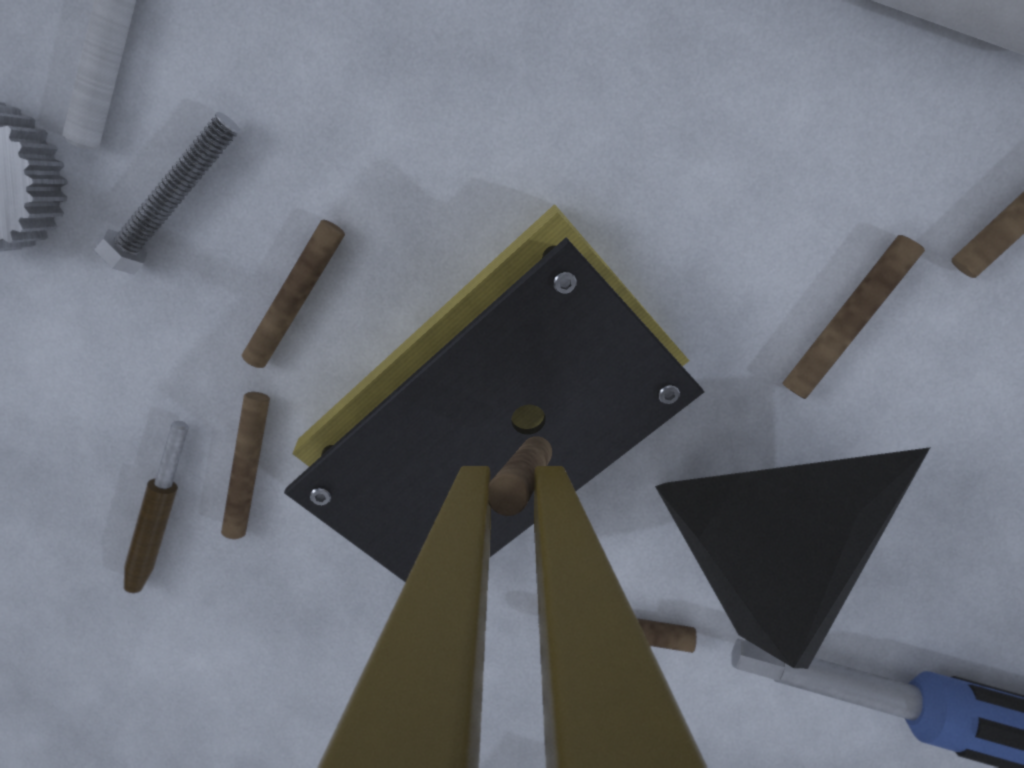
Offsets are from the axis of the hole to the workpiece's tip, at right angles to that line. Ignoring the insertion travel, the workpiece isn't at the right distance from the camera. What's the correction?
Bring it closer to the camera.
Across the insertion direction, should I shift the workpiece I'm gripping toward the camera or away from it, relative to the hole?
I should shift it toward the camera.
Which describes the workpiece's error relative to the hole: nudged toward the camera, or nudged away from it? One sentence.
It's nudged away from the camera.
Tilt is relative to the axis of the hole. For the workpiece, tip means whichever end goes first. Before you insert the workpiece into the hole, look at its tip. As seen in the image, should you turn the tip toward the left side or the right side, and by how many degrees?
The left side, 8 degrees
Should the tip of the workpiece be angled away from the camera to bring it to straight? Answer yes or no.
no
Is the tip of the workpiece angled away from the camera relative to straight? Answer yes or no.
yes
